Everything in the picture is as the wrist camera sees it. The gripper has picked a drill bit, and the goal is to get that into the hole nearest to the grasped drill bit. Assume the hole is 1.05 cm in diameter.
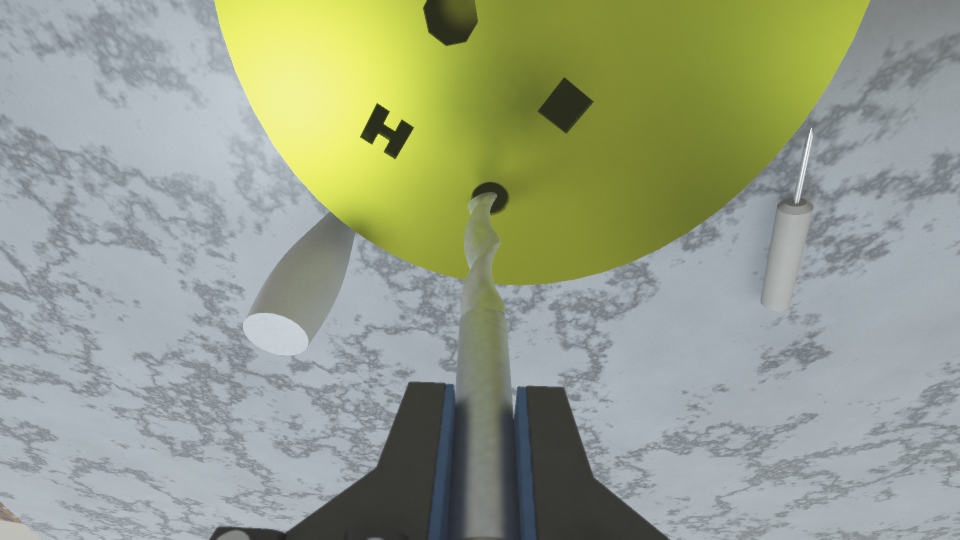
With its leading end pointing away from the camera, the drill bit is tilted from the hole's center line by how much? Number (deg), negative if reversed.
-1
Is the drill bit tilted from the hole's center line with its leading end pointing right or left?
Left
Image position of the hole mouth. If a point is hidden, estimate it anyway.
[490, 198]
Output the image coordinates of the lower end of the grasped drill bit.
[482, 200]
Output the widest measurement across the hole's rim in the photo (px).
35 px
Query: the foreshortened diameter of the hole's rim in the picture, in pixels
31 px
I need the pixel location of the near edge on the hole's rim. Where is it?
[490, 182]
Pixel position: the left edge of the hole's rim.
[472, 198]
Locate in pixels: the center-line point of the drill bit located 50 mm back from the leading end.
[483, 328]
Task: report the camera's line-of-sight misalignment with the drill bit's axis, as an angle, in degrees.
30 deg
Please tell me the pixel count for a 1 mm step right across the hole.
3.3
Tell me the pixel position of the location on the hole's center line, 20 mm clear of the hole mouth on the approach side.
[489, 236]
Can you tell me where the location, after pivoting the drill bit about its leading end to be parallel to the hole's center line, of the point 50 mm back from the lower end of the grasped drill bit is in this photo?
[475, 326]
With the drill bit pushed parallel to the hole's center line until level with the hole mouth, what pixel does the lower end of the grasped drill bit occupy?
[482, 198]
